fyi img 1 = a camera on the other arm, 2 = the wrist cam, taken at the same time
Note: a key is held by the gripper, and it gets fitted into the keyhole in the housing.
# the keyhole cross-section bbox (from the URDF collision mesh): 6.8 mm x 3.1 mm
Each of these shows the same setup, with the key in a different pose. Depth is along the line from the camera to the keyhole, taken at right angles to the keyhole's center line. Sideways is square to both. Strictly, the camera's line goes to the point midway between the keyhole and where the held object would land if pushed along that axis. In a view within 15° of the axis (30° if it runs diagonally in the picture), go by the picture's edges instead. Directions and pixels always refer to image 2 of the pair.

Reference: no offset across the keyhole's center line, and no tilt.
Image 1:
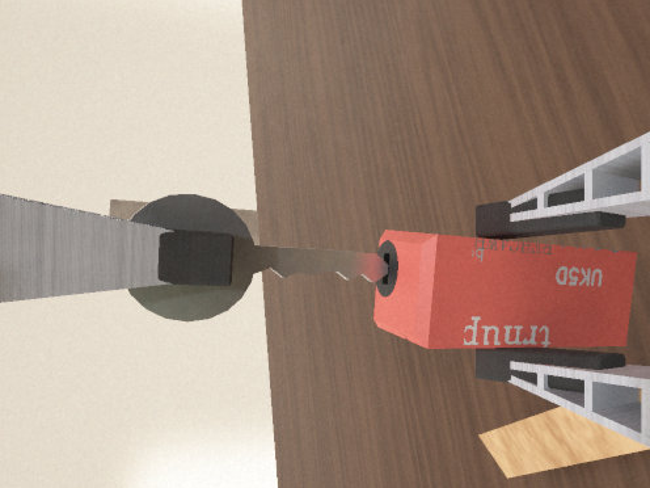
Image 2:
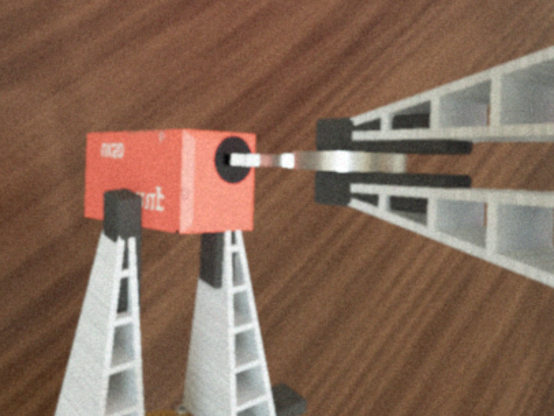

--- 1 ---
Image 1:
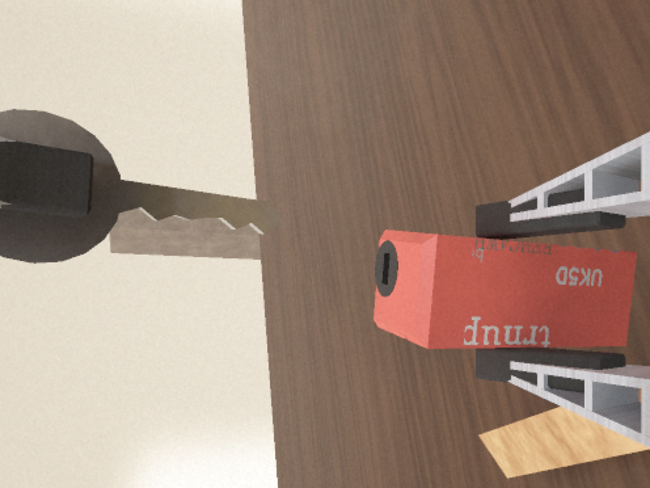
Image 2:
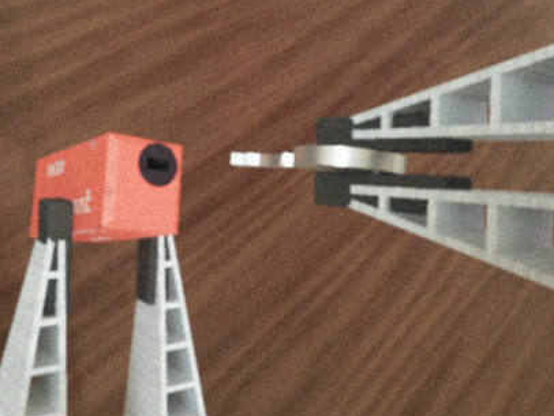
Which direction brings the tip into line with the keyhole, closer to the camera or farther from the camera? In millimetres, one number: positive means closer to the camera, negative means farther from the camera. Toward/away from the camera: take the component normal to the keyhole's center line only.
+7.6

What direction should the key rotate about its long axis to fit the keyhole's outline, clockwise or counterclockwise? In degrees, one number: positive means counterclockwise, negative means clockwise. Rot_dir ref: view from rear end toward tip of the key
-2

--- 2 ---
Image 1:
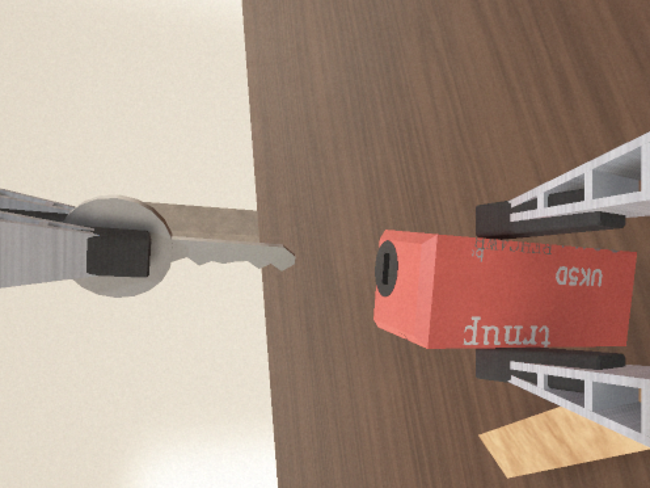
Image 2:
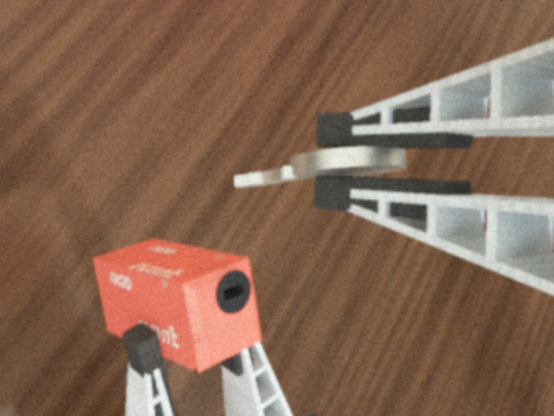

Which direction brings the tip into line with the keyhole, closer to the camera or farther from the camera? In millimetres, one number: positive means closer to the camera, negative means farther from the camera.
-13.8

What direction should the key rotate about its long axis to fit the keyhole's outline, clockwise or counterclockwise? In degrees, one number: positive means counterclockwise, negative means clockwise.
+14

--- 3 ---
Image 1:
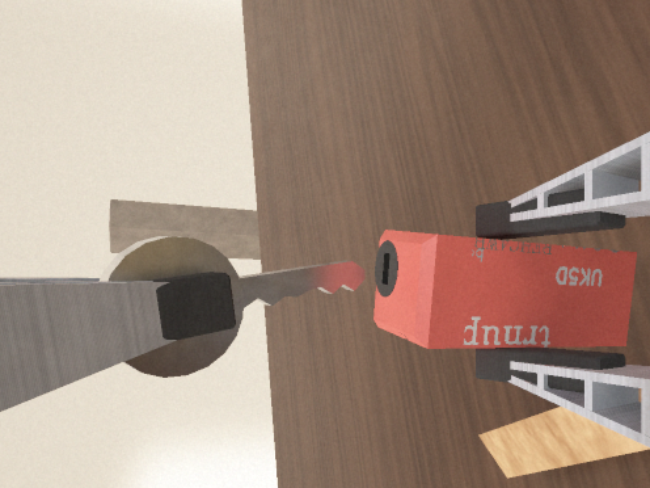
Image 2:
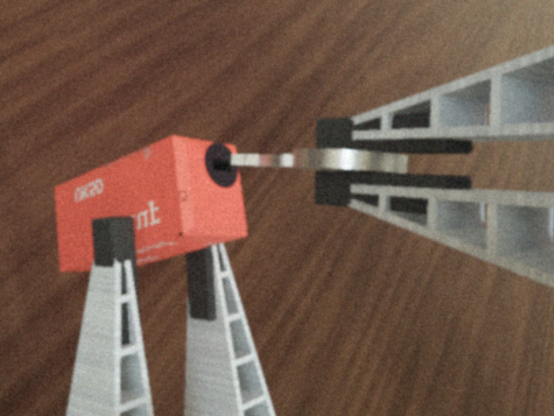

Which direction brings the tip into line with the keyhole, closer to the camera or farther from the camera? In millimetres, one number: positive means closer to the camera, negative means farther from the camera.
-1.4

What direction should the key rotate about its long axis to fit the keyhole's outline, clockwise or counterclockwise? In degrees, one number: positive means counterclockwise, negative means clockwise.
0

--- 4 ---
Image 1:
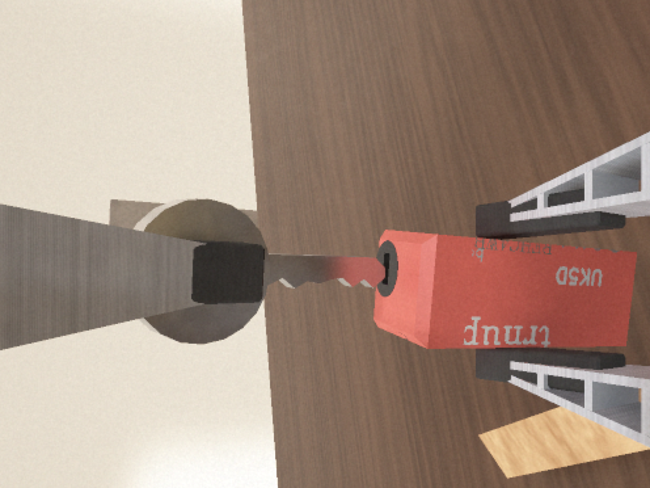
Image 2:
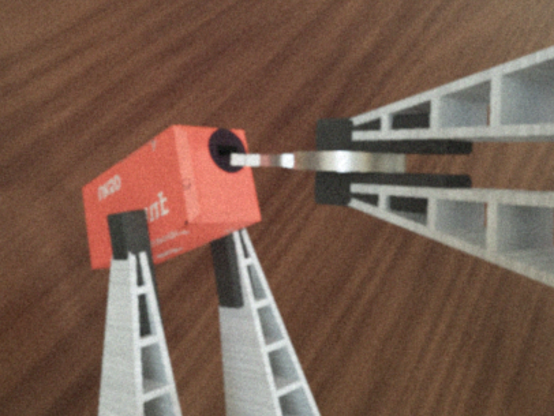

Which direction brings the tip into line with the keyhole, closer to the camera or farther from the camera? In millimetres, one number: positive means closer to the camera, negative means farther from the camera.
-2.0

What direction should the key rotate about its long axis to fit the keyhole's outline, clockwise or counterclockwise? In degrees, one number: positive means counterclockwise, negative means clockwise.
0

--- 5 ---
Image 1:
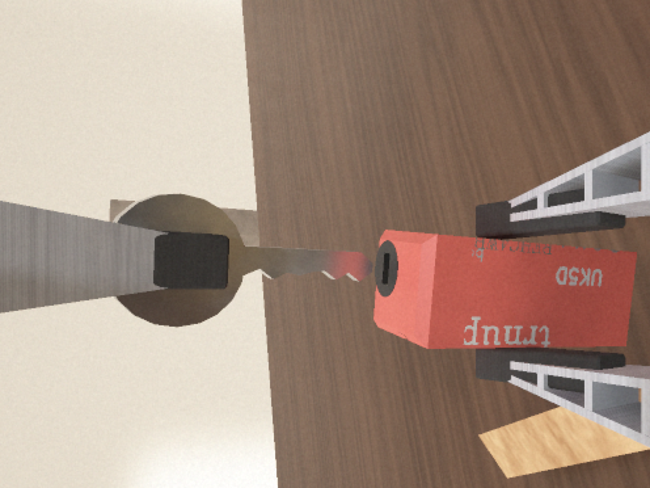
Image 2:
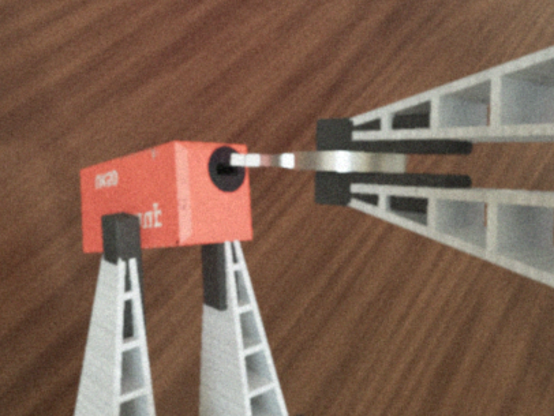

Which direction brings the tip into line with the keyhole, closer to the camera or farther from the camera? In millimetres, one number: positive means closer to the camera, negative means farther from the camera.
+0.4

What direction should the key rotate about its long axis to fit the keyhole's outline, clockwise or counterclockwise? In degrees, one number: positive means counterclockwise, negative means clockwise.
0
